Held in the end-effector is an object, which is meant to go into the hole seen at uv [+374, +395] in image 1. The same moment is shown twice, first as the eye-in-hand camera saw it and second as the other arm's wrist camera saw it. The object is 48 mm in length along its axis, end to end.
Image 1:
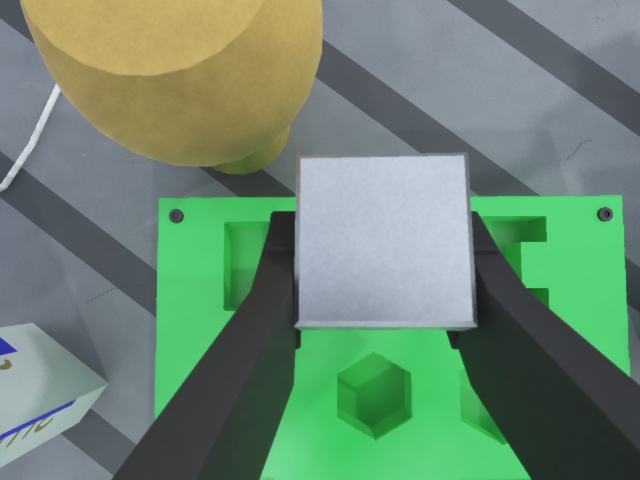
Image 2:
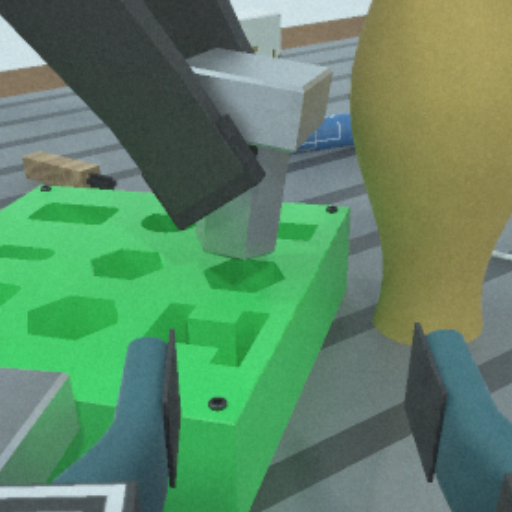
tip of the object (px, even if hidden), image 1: [373, 274]
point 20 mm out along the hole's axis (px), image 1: [381, 412]
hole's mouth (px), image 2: [127, 263]
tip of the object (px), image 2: [234, 245]
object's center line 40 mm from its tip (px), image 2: [251, 98]
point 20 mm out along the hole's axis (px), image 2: [119, 198]
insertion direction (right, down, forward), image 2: [0.04, 0.83, 0.56]
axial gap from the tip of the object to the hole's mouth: 8 mm
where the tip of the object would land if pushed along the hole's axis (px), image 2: [235, 272]
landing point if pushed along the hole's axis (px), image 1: [370, 275]
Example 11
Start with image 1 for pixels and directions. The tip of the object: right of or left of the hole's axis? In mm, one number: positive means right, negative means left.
-1
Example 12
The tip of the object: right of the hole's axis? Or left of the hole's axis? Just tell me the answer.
left
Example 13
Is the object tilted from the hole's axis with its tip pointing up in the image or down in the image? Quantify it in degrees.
down, 8°
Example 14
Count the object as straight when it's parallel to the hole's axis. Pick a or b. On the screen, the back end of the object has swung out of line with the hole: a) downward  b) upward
b
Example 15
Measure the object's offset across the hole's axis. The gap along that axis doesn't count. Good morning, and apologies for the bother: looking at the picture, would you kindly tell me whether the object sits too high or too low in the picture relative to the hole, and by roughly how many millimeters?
Too high, by 34 mm
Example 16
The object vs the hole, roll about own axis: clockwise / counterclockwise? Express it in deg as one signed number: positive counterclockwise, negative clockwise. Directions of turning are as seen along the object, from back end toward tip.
0
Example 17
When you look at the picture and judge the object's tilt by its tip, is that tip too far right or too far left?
The tip is too far right.
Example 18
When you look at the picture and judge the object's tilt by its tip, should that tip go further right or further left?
The tip should go further left.
